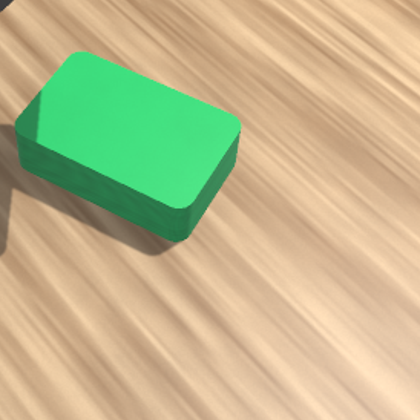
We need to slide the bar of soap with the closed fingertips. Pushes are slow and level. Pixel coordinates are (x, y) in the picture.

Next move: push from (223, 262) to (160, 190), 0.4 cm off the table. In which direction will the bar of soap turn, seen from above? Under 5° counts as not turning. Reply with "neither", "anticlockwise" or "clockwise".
neither
